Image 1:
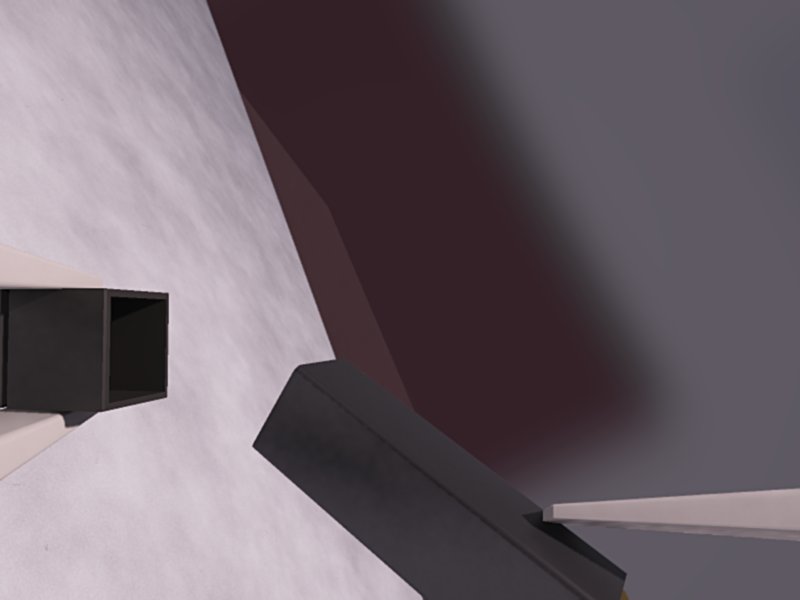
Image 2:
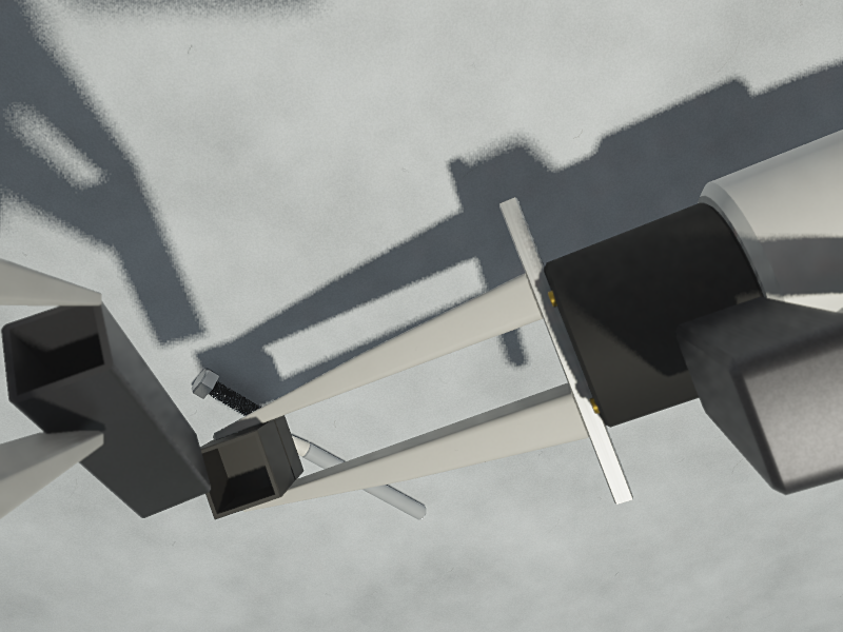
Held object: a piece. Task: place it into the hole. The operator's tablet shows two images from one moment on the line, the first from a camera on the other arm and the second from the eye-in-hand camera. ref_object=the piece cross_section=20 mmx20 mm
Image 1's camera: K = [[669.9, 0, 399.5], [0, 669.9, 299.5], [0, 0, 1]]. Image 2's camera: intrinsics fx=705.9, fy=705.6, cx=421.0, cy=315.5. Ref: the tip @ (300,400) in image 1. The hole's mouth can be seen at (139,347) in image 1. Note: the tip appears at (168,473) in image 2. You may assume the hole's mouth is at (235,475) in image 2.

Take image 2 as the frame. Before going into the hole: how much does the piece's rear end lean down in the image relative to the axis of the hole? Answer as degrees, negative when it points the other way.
-35

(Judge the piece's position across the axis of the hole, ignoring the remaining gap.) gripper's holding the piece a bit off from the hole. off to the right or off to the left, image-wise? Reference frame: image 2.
to the left

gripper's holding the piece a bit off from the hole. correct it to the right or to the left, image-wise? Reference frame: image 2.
to the right

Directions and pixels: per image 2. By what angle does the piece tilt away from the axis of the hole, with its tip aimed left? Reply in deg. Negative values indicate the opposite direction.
0

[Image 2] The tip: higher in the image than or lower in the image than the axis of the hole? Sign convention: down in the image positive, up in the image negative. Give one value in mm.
-8.3

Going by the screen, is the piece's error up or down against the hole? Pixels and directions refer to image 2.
The error is up on the screen.

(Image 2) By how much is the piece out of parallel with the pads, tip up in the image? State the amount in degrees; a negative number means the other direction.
-34

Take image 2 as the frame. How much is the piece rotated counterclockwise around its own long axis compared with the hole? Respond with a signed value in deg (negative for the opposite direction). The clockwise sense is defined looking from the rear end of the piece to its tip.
5

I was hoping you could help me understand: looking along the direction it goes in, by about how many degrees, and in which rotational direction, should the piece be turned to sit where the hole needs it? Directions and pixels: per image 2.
5° clockwise

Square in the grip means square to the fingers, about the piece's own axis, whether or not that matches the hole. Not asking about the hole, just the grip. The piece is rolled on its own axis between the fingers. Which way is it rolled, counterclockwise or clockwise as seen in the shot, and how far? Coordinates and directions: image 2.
Counterclockwise, 24°

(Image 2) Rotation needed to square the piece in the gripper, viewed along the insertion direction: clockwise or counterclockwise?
Clockwise
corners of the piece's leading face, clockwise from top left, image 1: (296,365), (346,357), (304,431), (249,449)
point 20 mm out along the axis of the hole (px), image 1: (230,348)
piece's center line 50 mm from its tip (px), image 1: (499,563)
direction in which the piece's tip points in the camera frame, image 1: [-0.77, -0.54, 0.35]
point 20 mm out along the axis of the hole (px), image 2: (215,491)
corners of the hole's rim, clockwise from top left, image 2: (196,455), (254,435), (275,494), (216,514)
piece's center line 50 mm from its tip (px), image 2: (94,390)
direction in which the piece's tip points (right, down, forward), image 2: [0.03, 0.56, 0.83]
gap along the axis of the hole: 33.1 mm
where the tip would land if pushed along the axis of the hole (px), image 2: (208,449)
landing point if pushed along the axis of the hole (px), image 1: (153,396)

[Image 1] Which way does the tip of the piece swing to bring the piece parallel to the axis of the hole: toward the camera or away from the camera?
toward
